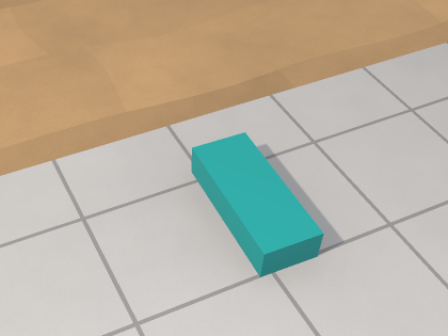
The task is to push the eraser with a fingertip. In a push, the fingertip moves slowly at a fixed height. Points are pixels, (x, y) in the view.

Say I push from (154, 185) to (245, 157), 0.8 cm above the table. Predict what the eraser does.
It slides, and turns clockwise by about 35° (seen from above).
